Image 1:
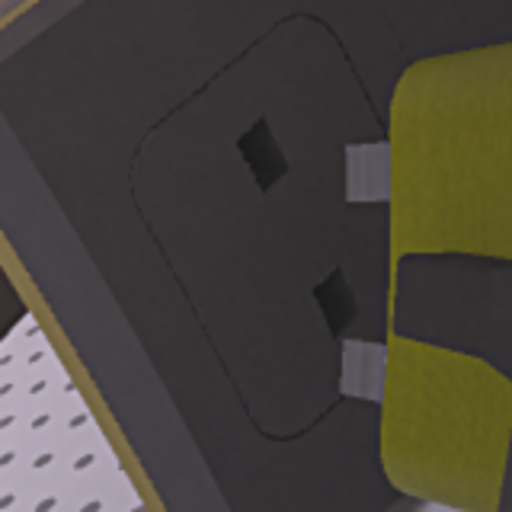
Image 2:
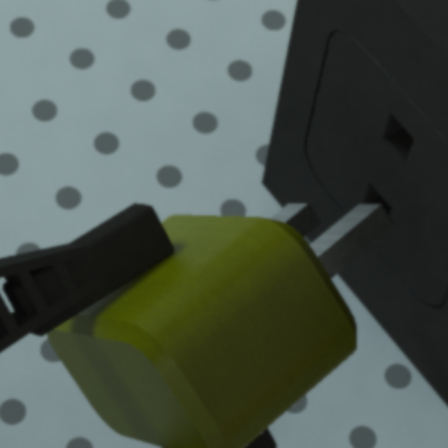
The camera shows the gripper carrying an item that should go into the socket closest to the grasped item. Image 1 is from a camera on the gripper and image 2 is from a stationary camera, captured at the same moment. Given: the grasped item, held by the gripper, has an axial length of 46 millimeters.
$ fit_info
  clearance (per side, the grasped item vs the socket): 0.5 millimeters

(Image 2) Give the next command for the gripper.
Swing the item's back end 6° up in the image, pivoting on its tip. Roll it 35° counterclockwise, as seen from its back end. Shift the item 1.1 mm up in the image and 4.5 mm closer to the camera. Then slide it straight in.
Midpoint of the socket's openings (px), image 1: (304, 230)
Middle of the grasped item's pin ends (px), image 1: (355, 269)
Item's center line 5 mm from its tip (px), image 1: (383, 271)
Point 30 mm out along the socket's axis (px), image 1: (466, 252)
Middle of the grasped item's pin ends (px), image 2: (341, 212)
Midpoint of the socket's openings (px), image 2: (387, 174)
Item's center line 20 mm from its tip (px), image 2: (249, 288)
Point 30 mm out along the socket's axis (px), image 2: (233, 272)
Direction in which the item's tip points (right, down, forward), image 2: [0.74, -0.57, 0.35]
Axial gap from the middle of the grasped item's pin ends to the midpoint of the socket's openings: 8.1 mm
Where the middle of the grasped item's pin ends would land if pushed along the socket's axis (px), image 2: (381, 186)
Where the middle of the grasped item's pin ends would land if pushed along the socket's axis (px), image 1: (317, 262)
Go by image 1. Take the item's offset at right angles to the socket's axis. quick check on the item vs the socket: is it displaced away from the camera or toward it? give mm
away from the camera, 2.9 mm
